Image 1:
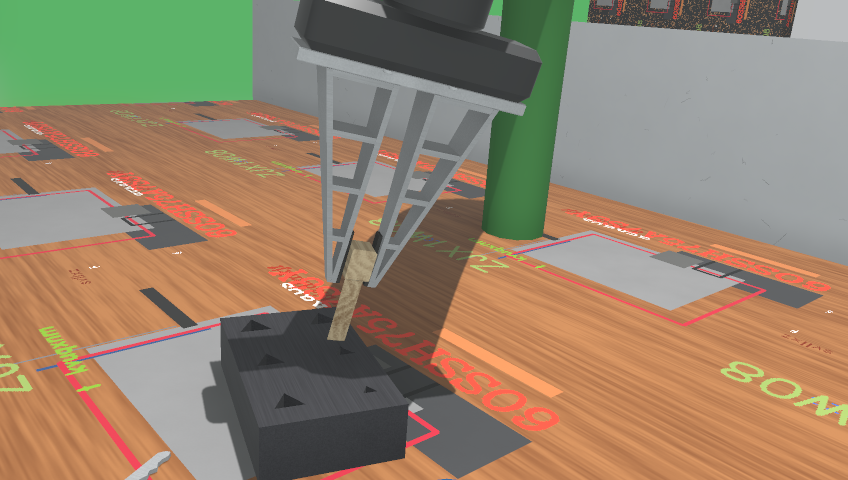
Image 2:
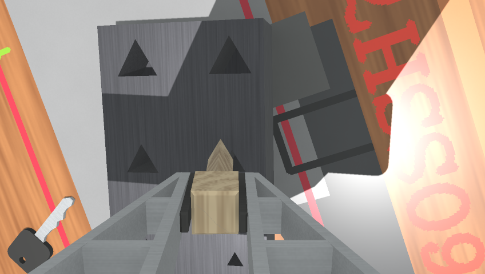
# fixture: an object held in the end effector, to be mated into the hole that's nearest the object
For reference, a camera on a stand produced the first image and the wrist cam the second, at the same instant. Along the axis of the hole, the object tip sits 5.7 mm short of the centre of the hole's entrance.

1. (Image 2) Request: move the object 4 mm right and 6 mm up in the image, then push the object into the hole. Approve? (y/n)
No. That move goes the wrong way. Swing the object's tail end 11.2° left and 7.9° up in the image, pivoting on its tip. Roll it 2.5° counterclockwise, as seen from its tail end. Move the object 4 mm right and 6 mm down in the image. Then guide it straight in.
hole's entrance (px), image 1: [343, 351]
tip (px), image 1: [334, 337]
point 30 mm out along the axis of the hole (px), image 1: [345, 301]
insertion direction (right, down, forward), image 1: [-0.07, 0.95, 0.31]
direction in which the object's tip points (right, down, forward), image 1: [-0.30, 0.89, 0.35]
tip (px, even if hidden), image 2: [220, 152]
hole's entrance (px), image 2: [232, 164]
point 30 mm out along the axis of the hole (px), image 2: [215, 181]
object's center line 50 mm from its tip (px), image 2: [215, 203]
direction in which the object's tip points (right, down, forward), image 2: [-0.02, -0.28, 0.96]
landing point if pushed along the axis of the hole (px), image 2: [223, 149]
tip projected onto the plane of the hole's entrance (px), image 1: [334, 347]
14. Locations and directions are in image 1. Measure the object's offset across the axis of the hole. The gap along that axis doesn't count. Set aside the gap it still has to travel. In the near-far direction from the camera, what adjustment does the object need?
Move it nearer the camera.
